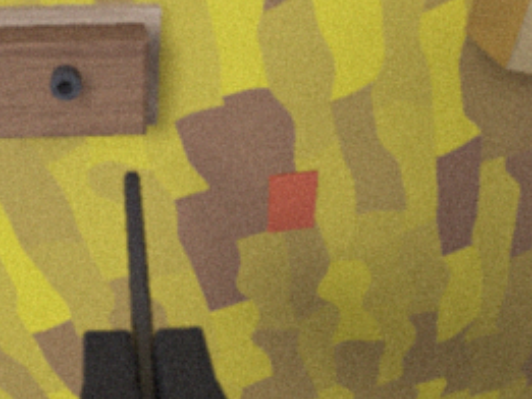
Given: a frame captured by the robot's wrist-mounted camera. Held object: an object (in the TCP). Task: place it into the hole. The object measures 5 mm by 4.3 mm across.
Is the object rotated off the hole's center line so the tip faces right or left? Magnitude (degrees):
1° right
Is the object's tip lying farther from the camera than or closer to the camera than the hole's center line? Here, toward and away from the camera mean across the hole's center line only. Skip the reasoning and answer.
farther
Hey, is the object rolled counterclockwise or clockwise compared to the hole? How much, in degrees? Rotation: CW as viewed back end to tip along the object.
Unclear from this view: somewhere between 13° clockwise and 19° counterclockwise. I'd look again from closer, or from another side.
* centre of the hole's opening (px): (65, 87)
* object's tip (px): (131, 176)
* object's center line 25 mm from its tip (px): (135, 233)
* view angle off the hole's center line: 28°
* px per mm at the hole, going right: 3.4
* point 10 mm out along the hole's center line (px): (64, 104)
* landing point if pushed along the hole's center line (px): (127, 142)
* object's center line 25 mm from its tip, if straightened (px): (137, 232)
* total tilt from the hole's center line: 1°
